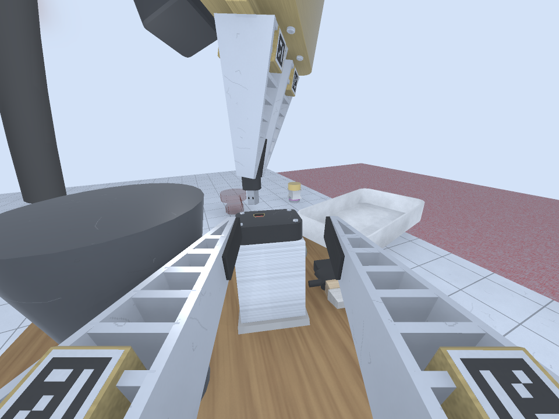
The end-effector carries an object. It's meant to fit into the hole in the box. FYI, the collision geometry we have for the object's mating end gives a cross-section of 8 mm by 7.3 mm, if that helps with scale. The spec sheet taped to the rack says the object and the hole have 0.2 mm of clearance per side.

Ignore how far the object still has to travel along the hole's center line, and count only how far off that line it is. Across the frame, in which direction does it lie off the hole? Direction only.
left
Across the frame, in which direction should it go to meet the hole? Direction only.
right
